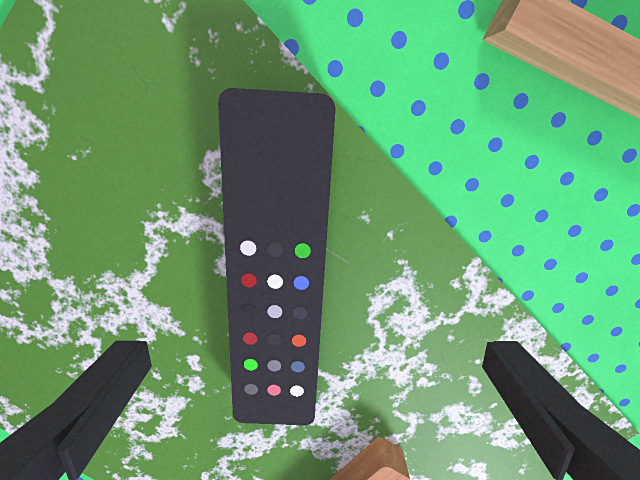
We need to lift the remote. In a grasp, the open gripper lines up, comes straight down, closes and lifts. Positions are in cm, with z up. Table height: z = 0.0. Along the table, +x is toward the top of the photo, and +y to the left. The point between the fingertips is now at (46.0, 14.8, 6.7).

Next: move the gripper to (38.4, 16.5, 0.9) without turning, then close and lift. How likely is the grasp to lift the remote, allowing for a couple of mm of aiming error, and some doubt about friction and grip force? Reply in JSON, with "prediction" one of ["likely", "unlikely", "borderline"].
{"prediction": "likely"}
